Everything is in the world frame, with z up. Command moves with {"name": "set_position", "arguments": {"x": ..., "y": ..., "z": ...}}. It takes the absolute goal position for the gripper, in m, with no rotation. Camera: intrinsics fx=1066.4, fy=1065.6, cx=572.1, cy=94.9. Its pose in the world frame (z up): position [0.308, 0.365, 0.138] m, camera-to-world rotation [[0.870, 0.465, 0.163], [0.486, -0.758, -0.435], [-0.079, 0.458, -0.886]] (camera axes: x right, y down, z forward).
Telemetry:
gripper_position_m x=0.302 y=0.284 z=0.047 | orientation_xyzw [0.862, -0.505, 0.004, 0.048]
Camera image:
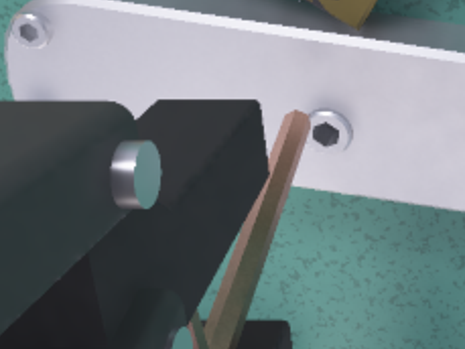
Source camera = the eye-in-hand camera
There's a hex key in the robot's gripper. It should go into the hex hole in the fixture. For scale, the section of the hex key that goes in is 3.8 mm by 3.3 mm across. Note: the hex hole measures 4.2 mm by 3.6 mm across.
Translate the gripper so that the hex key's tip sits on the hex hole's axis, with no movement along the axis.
{"name": "set_position", "arguments": {"x": 0.306, "y": 0.280, "z": 0.047}}
